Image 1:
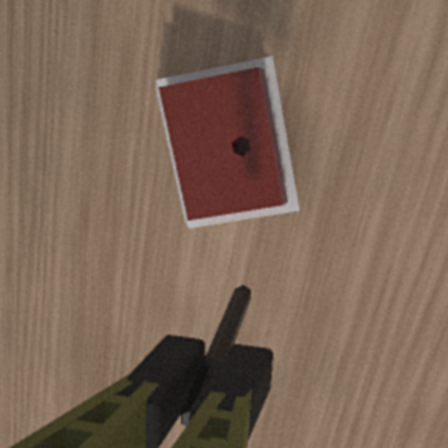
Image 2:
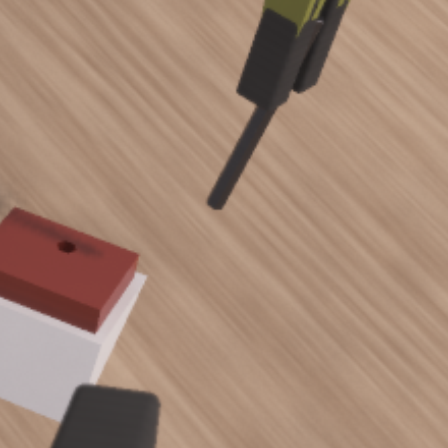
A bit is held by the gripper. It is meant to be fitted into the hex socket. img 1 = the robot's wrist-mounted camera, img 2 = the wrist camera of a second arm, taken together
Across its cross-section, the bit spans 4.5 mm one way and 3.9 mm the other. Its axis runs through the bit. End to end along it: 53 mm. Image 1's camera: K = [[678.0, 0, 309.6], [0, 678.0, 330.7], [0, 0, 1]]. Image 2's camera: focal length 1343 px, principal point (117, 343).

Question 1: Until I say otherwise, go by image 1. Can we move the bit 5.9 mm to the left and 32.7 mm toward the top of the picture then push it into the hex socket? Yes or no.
No. Tilt the bit's rear end 3° to the left and 10° toward the top of the picture, pivoting on its leading end. Twist it 16° anticlockwise, as seen from its rear end. Then make that move, and slide it straight in.
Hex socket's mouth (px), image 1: (240, 146)
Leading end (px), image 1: (243, 292)
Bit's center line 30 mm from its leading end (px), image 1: (218, 354)
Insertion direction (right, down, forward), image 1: [0.14, -0.29, 0.95]
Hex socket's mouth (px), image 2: (66, 246)
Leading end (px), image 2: (214, 204)
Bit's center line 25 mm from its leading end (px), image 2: (259, 120)
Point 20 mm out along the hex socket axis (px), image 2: (79, 180)
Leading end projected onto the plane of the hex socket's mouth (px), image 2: (189, 293)
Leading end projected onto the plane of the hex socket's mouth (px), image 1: (265, 269)
